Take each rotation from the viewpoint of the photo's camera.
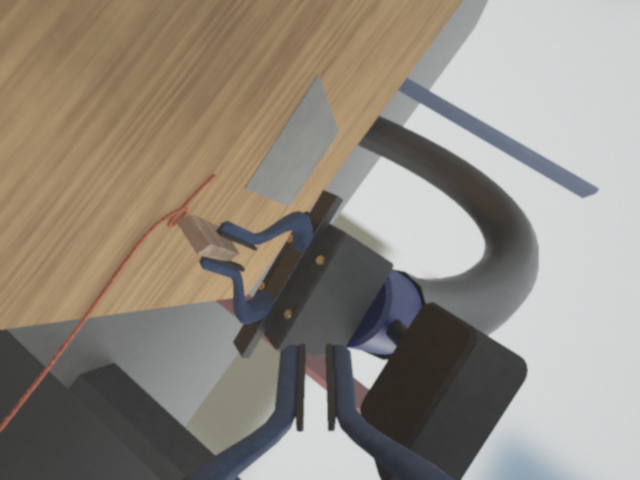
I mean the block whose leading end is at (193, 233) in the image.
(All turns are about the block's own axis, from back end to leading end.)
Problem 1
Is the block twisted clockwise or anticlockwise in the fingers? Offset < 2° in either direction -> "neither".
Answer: Clockwise

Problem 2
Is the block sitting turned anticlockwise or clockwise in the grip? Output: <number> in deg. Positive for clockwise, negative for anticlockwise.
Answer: 21
